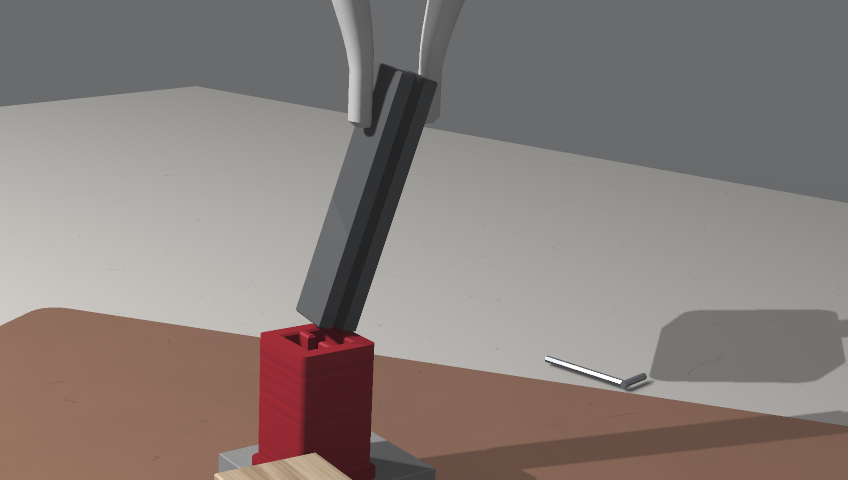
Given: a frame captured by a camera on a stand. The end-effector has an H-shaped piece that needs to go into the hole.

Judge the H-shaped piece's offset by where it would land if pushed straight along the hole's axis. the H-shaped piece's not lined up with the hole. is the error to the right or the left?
to the right

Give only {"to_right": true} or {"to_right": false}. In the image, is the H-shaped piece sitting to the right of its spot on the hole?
{"to_right": true}

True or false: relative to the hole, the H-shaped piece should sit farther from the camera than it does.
False

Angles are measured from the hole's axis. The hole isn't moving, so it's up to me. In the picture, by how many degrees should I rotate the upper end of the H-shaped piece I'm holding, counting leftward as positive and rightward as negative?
16°

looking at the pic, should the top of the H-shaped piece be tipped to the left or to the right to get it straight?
left

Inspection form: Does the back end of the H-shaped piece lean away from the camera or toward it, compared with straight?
The back end leans 3° away from the camera.

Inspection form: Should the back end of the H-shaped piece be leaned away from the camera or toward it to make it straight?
The back end should be leaned 3° toward the camera.

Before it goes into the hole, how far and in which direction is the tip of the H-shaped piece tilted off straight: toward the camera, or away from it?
3° toward the camera
